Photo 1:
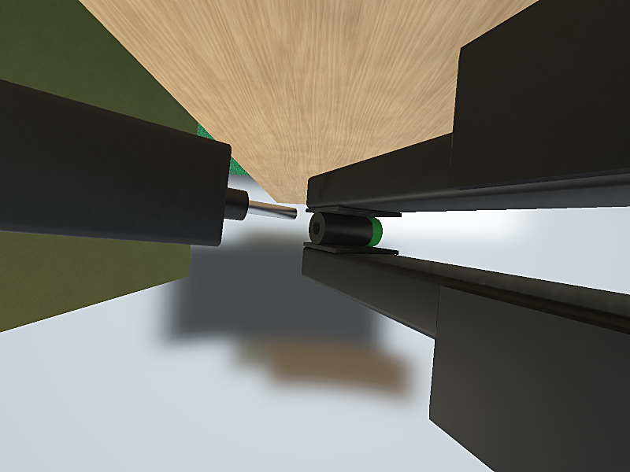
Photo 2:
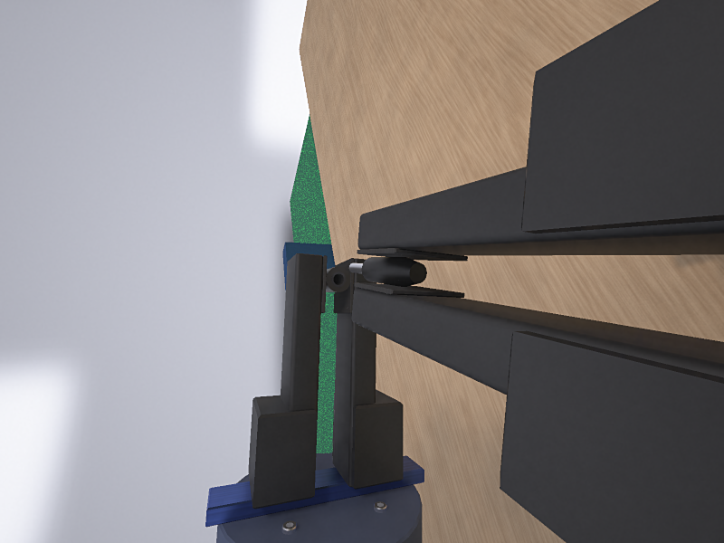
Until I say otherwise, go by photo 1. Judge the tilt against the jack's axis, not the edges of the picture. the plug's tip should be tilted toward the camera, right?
yes
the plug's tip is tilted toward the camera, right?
no
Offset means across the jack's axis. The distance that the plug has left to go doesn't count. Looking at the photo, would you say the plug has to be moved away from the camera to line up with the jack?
No
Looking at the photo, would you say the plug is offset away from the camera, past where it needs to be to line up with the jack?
Yes
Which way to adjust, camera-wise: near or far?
Near.
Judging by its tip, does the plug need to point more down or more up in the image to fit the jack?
up
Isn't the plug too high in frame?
Yes
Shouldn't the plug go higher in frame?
No
